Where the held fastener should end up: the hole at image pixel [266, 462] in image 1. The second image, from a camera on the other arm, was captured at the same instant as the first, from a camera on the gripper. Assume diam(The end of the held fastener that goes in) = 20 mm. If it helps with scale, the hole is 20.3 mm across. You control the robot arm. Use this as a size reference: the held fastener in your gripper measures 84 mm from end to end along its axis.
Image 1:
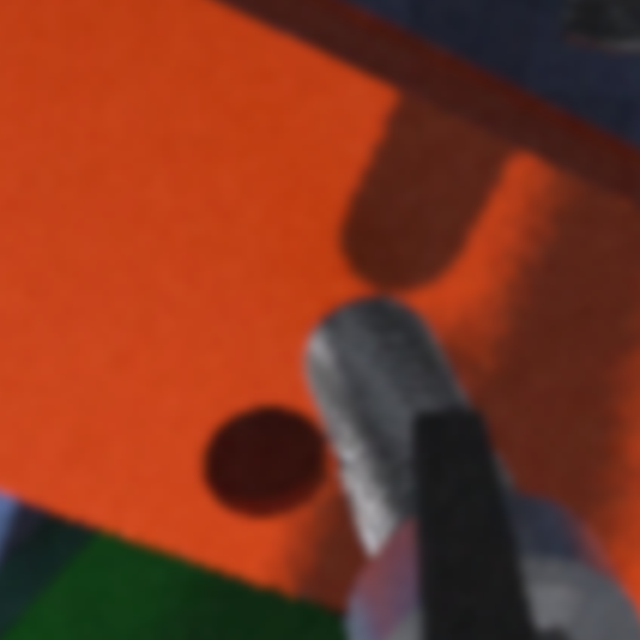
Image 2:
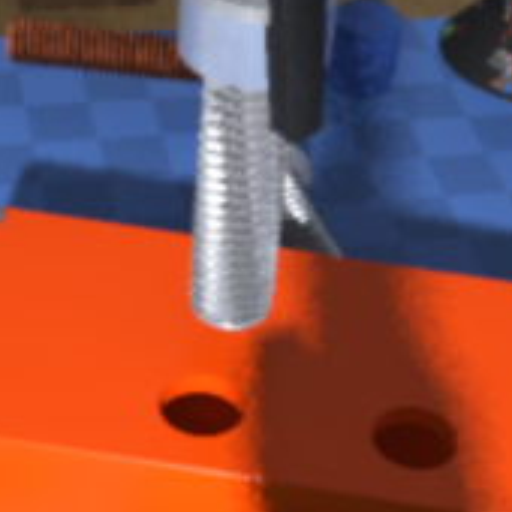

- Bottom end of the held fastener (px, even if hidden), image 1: (368, 353)
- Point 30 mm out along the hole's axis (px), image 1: (296, 565)
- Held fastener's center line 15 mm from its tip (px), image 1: (389, 399)
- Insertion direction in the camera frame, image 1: [-0.22, -0.46, 0.86]
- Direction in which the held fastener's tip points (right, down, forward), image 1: [-0.22, -0.46, 0.86]
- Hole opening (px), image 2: (202, 405)
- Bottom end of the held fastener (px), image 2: (229, 304)
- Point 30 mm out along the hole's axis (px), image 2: (209, 306)
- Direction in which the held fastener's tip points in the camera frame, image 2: [-0.08, 0.65, 0.76]
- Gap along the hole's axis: 8.9 mm
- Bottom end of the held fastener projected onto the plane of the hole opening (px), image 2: (227, 332)
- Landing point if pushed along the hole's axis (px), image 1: (357, 328)

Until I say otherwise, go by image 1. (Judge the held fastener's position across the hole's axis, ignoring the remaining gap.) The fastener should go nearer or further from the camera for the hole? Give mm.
Further, 16.8 mm.

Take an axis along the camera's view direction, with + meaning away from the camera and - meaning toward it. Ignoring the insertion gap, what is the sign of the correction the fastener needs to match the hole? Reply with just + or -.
+

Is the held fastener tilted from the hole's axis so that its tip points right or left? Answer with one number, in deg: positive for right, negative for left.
0

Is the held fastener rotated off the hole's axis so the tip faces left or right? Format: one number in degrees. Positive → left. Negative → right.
0
